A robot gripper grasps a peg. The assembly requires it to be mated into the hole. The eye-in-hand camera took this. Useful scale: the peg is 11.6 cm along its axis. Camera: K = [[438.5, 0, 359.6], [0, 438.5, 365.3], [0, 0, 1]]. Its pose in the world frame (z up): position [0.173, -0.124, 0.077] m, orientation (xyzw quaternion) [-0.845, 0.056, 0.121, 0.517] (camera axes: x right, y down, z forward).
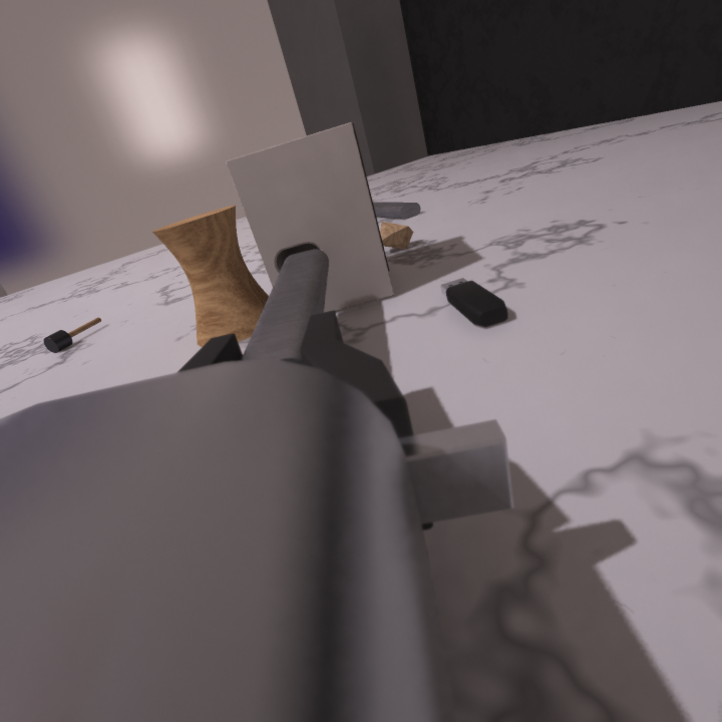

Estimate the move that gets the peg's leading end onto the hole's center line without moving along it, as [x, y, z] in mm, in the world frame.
[-4.5, -0.2, 1.0]
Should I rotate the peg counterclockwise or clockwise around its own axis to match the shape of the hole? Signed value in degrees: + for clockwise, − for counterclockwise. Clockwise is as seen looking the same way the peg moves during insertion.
-2
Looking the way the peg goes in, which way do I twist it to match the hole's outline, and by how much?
Counterclockwise, 2°
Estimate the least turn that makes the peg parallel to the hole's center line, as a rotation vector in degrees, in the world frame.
[-2, 0, 0]
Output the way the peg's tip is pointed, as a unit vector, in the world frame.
[-0.05, 1.00, 0.04]
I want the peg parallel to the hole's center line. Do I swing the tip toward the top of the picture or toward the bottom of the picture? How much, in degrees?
2 deg down
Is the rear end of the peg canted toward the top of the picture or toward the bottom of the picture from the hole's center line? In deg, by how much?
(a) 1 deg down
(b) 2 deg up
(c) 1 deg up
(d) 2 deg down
d
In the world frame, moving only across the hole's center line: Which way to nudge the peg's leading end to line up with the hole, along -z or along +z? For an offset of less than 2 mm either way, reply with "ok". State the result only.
ok
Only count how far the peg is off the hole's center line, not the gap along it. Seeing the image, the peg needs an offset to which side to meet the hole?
The left
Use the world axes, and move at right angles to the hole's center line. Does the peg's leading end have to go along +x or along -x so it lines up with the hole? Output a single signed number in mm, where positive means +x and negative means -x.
-4.5
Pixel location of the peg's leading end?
(306, 264)
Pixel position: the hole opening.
(299, 260)
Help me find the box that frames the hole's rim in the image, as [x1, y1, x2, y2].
[276, 243, 322, 276]
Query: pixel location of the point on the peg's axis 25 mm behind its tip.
(302, 279)
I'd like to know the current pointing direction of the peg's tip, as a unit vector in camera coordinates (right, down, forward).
[-0.03, -0.48, 0.88]
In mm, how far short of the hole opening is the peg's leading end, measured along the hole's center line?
Unclear from nearly end-on: about 0 to 15 mm. A look from the side would help.
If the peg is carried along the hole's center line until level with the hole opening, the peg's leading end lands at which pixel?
(308, 259)
